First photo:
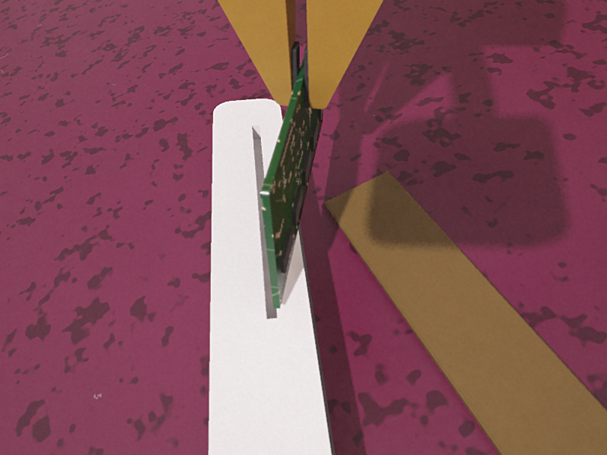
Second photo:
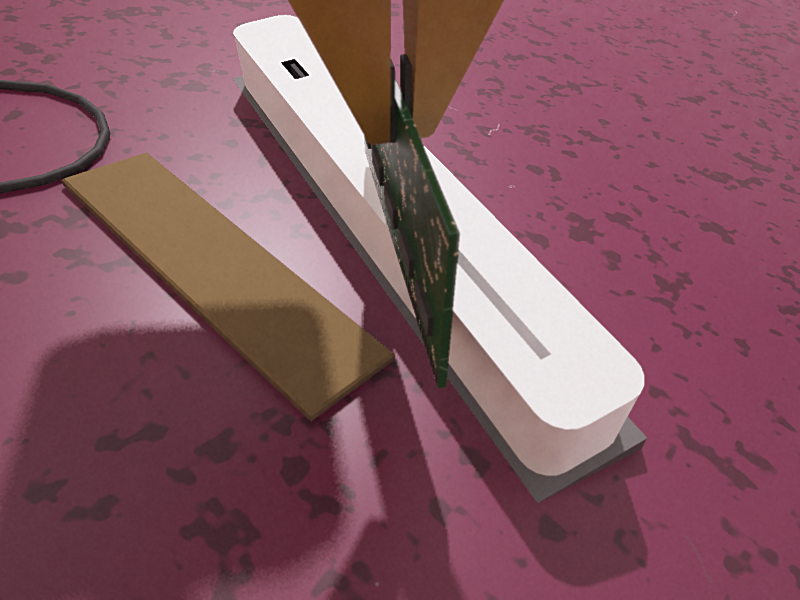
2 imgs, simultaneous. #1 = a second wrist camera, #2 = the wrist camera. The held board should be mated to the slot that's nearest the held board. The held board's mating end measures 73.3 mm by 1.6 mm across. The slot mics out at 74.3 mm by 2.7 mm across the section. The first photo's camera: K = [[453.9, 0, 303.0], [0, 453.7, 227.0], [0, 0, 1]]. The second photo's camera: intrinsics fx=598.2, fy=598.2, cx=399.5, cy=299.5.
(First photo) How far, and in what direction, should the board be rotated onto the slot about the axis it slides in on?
16 degrees counterclockwise

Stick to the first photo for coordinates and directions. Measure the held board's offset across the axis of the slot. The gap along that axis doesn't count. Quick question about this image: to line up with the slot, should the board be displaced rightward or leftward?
It should be displaced leftward.

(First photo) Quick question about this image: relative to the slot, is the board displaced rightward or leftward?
It's displaced rightward.

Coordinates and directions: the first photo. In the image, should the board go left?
Yes
